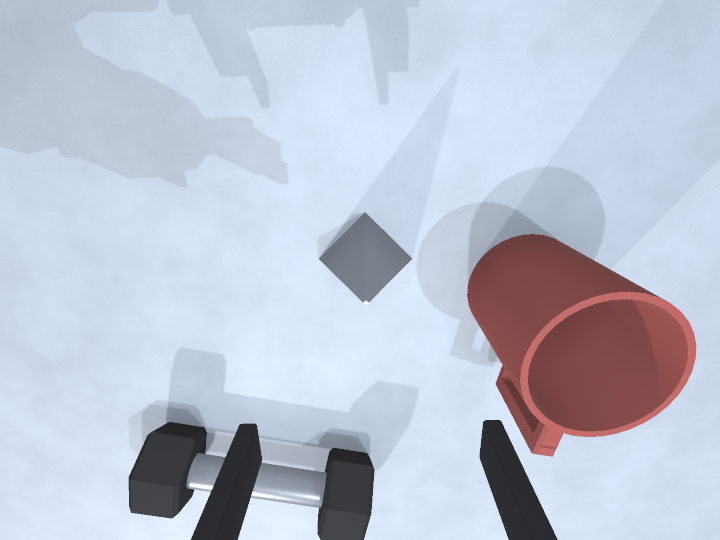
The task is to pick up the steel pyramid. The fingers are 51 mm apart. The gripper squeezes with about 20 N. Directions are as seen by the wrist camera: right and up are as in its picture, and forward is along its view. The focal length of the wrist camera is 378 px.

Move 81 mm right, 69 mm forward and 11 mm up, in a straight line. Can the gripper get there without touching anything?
Yes.

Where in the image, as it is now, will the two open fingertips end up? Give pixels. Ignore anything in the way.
(497, 338) and (621, 336)

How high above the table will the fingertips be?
105 mm

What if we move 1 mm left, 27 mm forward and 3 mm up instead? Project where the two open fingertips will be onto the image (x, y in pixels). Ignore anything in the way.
(280, 388) and (447, 386)

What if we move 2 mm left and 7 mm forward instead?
(261, 426) and (463, 423)

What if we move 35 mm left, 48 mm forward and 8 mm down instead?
(199, 403) and (339, 400)
